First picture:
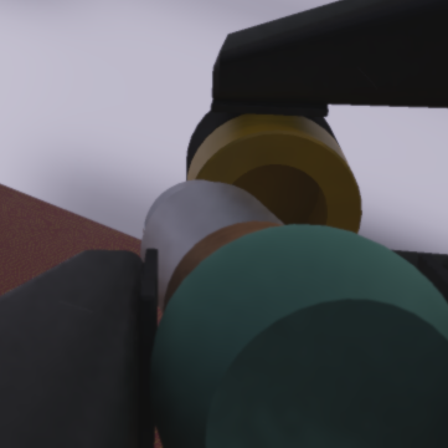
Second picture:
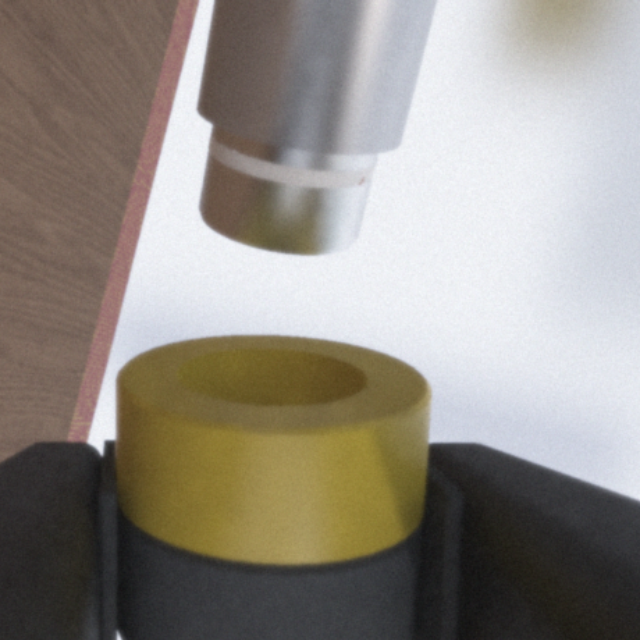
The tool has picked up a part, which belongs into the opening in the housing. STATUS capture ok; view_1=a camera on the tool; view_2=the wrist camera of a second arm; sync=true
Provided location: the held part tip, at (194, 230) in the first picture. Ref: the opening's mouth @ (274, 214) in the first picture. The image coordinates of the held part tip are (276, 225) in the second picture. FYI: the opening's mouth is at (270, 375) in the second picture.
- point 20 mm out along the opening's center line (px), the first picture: (288, 273)
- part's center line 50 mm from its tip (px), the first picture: (305, 381)
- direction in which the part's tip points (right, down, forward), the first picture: [-0.10, -0.18, 0.98]
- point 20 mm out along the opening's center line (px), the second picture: (279, 130)
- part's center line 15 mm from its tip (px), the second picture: (310, 60)
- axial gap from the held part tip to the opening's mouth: 10.4 mm
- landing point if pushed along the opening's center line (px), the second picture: (272, 336)
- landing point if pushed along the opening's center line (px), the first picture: (193, 202)
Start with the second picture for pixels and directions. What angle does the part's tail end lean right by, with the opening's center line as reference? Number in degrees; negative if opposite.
9
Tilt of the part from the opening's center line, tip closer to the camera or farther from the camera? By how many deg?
farther, 9 degrees
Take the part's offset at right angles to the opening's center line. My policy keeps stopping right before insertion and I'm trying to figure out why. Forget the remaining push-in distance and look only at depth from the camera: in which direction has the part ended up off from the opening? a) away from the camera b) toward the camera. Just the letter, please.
a
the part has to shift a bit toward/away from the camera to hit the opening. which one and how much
toward, 12.0 mm
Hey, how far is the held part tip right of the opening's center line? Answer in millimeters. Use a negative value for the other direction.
0.1
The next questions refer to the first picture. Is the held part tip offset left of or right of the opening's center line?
left
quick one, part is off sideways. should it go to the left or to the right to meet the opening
to the right
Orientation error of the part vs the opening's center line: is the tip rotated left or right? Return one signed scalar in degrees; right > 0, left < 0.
-11
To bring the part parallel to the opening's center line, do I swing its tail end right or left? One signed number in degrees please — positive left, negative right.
11
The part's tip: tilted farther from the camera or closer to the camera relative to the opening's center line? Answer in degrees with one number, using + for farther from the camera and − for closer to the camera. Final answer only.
6
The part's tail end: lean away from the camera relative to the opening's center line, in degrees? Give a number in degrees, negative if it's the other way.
-6
